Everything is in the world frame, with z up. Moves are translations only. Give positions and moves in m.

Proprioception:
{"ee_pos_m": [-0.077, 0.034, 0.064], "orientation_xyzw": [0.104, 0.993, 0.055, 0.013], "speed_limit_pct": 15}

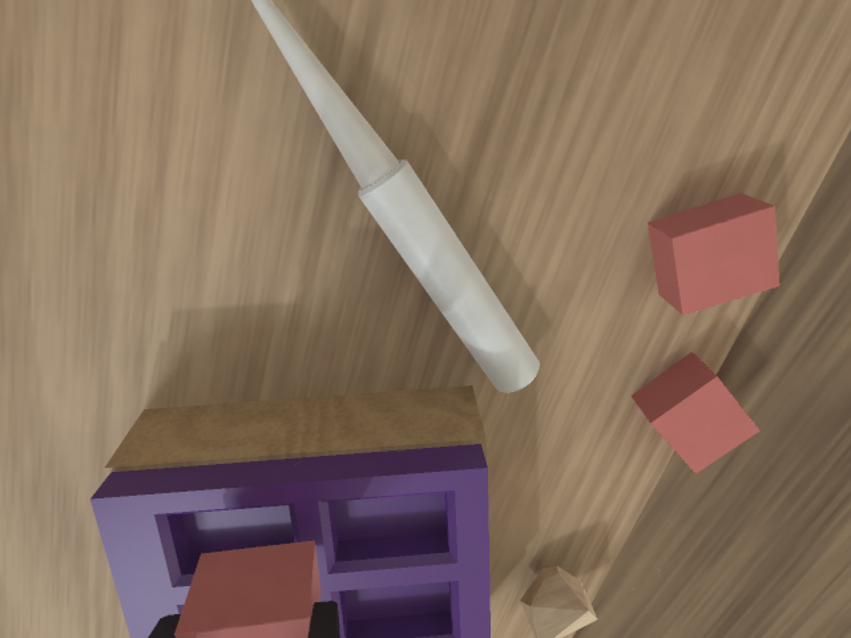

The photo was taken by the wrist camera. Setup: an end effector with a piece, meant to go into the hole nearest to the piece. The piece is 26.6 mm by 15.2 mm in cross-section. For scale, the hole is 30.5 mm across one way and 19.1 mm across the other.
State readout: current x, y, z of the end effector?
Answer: [-0.077, 0.034, 0.064]

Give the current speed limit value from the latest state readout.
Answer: 15%
